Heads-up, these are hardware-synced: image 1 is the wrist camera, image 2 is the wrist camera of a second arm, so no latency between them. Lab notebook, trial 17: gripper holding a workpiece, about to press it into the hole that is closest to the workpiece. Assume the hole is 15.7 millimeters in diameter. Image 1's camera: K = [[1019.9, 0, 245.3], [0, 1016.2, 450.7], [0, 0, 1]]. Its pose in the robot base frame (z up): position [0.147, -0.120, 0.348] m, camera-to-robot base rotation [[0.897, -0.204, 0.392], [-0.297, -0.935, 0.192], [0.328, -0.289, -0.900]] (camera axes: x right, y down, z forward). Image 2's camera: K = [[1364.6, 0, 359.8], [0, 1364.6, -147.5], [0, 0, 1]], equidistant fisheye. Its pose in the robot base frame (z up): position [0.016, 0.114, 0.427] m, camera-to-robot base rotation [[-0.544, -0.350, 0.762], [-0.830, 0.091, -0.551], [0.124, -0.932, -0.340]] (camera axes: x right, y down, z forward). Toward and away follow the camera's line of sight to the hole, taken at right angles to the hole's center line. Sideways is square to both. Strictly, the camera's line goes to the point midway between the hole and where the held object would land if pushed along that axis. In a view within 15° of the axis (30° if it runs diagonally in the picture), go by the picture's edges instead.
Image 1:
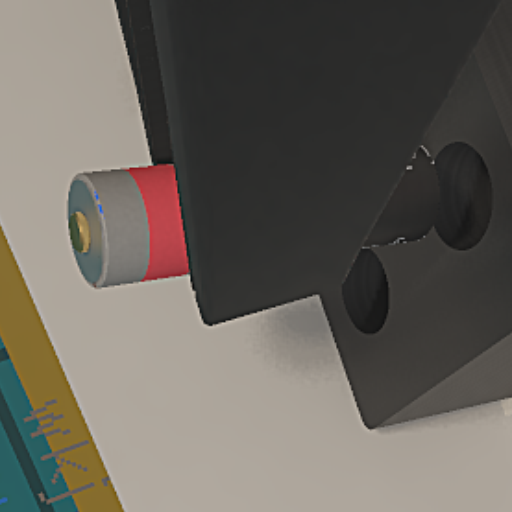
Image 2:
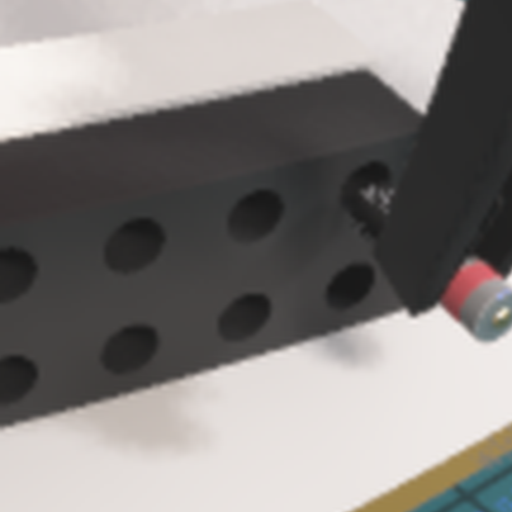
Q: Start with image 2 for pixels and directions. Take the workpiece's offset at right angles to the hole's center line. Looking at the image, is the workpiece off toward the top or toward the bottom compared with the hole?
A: It's off toward the bottom of the image.
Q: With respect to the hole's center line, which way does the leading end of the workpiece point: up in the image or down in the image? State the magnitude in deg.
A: Down, 1°
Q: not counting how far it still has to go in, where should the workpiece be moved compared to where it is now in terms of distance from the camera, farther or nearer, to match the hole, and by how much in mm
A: farther, 1.1 mm
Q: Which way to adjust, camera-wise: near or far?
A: Far.
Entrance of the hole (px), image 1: [458, 196]
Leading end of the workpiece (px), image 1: [411, 191]
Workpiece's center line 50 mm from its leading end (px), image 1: [84, 232]
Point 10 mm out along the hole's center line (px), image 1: [401, 204]
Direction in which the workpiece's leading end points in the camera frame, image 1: [0.89, -0.21, 0.41]
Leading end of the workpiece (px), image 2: [374, 206]
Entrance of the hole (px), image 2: [365, 188]
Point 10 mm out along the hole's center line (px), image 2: [387, 209]
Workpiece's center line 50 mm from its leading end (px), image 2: [500, 318]
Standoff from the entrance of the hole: 0.72 cm
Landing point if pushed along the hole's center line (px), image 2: [358, 191]
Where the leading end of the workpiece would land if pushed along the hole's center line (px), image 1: [452, 186]
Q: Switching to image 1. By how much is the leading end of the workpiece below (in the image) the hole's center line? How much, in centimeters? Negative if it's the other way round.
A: -0.17
